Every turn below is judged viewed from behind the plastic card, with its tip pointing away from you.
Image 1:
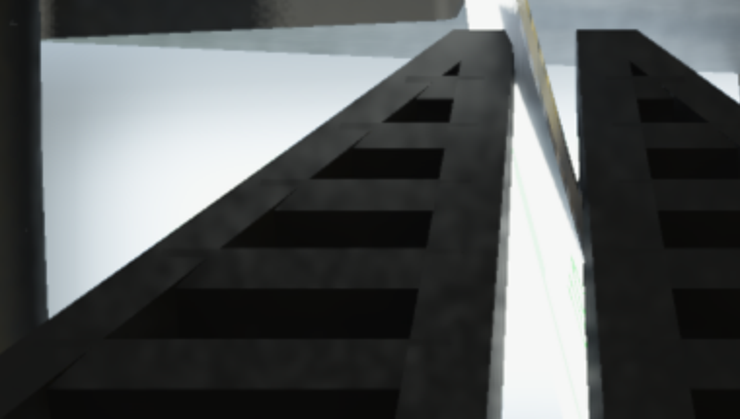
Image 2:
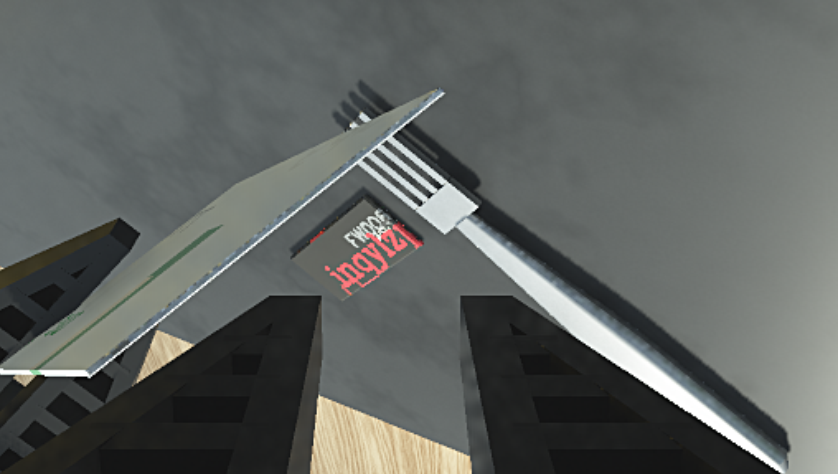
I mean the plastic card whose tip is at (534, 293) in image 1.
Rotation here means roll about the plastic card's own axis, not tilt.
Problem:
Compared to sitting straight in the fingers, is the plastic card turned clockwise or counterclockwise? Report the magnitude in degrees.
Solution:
15 degrees counterclockwise
